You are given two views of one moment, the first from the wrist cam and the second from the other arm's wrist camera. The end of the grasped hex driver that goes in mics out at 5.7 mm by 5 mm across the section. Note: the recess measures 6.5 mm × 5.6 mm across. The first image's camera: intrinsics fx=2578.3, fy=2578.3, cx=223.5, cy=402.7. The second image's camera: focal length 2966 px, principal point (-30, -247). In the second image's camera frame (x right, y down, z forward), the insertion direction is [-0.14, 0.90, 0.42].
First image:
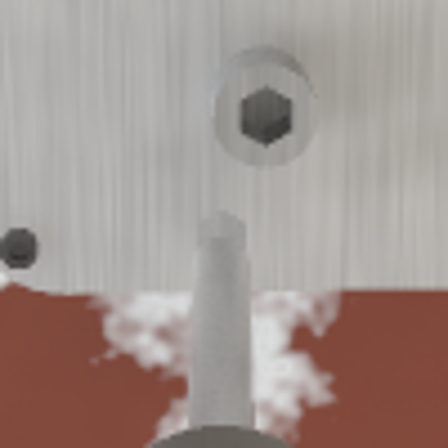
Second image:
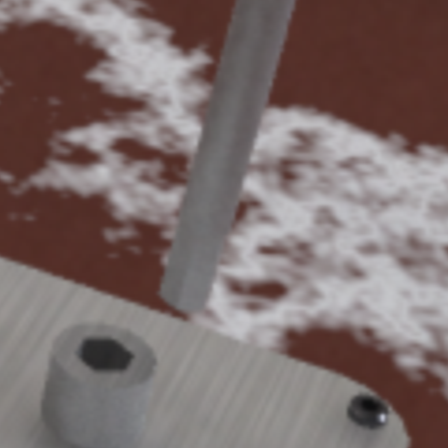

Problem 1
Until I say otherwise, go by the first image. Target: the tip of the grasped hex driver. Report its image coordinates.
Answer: (221, 234)
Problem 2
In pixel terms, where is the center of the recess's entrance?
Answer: (265, 116)
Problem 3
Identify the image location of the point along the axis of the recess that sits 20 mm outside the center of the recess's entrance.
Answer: (279, 168)
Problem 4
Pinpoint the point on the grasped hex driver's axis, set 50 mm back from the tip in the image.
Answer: (221, 404)
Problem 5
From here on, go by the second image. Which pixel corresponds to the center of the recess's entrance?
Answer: (104, 355)
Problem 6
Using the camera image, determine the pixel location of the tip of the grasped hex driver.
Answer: (183, 298)
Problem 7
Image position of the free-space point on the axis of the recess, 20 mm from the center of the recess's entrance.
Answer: (136, 194)
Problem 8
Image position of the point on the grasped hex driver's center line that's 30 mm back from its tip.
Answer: (248, 64)
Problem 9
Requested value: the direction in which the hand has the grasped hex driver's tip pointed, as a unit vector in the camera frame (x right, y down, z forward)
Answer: [-0.19, 0.88, 0.43]
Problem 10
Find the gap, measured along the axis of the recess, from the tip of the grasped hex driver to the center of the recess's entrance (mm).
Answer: 1 mm
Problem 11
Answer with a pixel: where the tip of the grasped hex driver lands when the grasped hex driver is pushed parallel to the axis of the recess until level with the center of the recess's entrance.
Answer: (181, 309)
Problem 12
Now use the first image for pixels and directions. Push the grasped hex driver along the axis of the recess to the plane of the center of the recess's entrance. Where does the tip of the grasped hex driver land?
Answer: (220, 230)
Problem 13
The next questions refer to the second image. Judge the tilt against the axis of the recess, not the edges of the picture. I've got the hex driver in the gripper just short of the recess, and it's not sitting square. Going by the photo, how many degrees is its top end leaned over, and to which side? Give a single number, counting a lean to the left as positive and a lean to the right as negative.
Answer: -3°
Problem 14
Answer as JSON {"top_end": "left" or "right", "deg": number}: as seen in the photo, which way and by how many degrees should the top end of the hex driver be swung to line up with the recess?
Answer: {"top_end": "left", "deg": 3}
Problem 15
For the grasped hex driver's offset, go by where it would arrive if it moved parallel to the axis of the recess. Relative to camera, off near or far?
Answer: Far
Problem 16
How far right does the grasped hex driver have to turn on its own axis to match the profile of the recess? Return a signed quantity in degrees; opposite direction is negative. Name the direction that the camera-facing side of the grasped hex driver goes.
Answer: 0
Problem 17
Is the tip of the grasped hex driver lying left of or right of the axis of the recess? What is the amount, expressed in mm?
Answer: right, 7 mm
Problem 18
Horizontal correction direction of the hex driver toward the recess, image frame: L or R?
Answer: L
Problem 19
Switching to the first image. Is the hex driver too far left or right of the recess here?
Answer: left
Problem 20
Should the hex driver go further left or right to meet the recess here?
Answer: right
